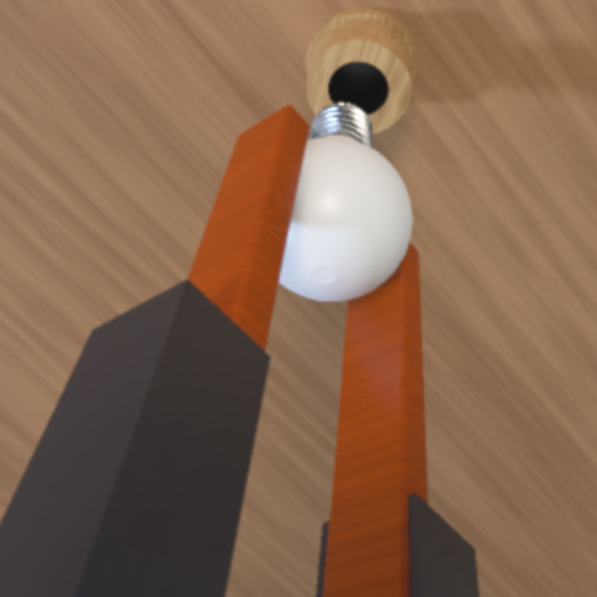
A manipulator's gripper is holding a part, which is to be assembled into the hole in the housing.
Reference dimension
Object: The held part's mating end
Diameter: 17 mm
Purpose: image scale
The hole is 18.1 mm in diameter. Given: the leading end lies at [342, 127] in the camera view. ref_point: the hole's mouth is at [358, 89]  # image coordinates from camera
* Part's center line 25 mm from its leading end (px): [335, 182]
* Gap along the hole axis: 17.1 mm
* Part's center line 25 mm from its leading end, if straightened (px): [335, 175]
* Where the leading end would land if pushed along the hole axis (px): [345, 100]
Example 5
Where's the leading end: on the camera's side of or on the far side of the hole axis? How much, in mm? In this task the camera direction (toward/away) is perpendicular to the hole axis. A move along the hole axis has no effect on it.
4.0 mm to the far side
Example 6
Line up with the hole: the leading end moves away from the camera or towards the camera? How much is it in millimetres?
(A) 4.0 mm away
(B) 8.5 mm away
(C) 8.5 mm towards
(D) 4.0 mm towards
D
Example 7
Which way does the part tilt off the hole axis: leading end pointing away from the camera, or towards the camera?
Towards
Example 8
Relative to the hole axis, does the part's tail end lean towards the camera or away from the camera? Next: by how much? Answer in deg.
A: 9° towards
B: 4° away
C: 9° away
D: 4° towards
B
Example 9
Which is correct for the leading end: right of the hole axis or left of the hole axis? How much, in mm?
3.2 mm left
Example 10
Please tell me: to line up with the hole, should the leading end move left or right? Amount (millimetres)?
3.2 mm right
